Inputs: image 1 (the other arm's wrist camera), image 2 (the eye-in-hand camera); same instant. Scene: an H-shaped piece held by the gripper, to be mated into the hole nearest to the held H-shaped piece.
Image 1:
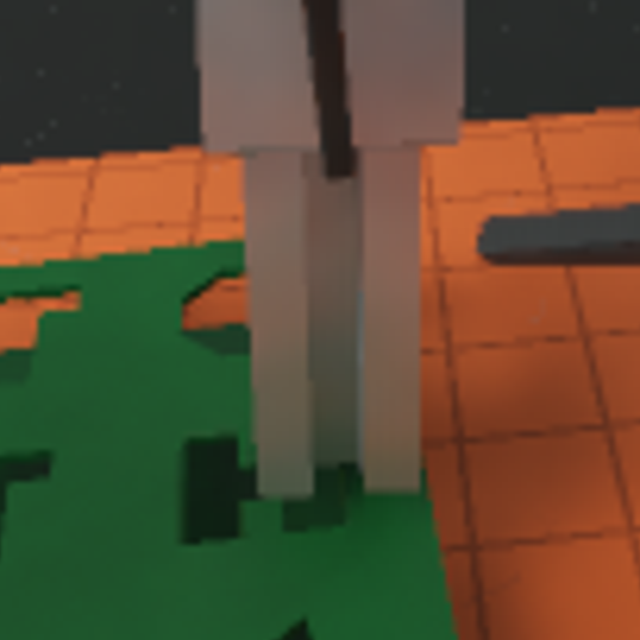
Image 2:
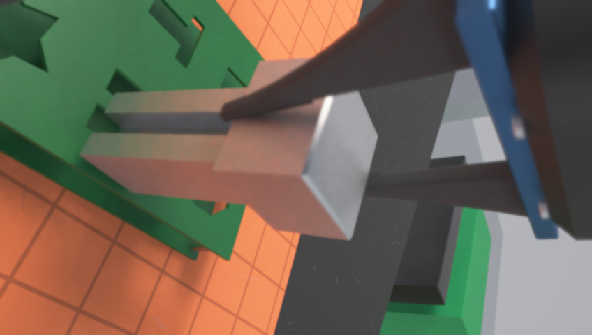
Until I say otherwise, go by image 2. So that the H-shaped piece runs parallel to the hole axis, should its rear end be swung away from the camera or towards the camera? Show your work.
If it were straight, the H-shaped piece would be seen about 37° from end-on
It's seen about 40° from end-on
Its rear end leans 40 - 37 = 3° away from the camera, so its tip points towards the camera
=> Towards
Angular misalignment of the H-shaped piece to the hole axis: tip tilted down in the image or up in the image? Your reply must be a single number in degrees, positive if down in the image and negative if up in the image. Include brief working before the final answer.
Tip at x=123, y=143
50 mm back along its center line: x=227, y=147
If it were straight, that would be at x=219, y=123
The difference has a component of 25.5 px down in the image
At about 3.05 px/mm, that's 25.5 / 3.05 = 8.4 mm
Its rear end leans asin(8.4 / 50) = 10° that way, so its tip points up in the image
=> -10
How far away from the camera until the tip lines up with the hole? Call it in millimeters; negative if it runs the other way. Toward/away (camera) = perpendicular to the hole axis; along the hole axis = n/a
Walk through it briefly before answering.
Image 2: tip at x=123, y=143, hole at x=130, y=118
Image 1: tip at x=333, y=450, hole at x=261, y=477
Let g be the gap along the axis, d the offset away from image 2's camera, and s the offset downward in image 2
s ≈ 8.9 mm
In image 2 it looks -5.2 mm out along the axis: 0.62 g + 0.78 d - 0.03 s = -5.2
In image 1 it looks 13.7 mm across the axis (right is positive): -0.66 d + 0.75 s = 13.7
Solving: g = 5.4 mm, d = -10.6 mm
=> +10.6
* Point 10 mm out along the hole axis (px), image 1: x=253, y=436
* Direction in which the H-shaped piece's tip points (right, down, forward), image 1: [-0.01, 0.93, 0.37]
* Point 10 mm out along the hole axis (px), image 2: x=146, y=114
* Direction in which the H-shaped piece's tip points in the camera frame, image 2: [-0.87, -0.05, 0.48]
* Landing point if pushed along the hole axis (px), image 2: x=115, y=145
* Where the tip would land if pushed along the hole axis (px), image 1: x=336, y=471
